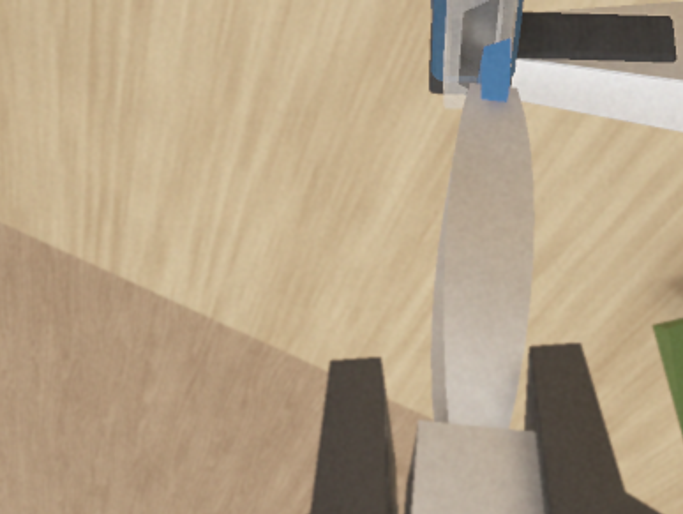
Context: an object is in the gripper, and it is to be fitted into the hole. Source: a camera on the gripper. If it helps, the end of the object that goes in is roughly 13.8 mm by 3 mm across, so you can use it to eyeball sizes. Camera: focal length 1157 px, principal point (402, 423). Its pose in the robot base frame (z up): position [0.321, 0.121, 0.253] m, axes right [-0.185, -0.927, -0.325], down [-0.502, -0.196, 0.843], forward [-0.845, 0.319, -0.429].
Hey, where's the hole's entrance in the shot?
(479, 49)
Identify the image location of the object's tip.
(490, 76)
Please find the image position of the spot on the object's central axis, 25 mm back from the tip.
(482, 246)
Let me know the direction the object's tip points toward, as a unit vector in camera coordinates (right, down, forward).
[0.07, -0.89, 0.45]
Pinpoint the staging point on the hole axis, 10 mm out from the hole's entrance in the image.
(482, 109)
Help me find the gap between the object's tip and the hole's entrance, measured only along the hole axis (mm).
3 mm
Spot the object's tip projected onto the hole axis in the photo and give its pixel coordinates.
(480, 64)
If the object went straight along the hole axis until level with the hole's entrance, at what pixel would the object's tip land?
(489, 61)
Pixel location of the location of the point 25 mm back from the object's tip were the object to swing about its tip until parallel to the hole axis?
(497, 237)
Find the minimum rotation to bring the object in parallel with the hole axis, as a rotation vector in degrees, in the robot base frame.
[4, 3, 1]
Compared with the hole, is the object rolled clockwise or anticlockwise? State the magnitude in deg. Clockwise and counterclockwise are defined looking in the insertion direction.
Clockwise, 4°
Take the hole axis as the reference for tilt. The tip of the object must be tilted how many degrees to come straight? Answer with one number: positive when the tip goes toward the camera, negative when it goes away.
-4°
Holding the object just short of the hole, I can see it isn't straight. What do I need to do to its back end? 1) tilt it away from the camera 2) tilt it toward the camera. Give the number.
2
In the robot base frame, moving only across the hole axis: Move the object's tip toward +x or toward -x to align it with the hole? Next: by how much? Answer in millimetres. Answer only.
+x, 2 mm
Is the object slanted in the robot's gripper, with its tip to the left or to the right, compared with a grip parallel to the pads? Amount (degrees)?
Right, 7°
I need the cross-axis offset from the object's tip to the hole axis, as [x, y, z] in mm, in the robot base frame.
[2.1, 0.9, 0.3]
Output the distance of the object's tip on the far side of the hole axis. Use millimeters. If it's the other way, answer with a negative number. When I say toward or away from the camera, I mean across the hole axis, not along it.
+2
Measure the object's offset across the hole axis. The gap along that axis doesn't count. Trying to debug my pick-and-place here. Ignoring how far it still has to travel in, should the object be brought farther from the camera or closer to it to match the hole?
Closer
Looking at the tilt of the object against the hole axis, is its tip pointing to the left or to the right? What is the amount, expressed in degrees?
Right, 4°
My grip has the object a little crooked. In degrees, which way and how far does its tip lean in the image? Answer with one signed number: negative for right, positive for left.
-4°
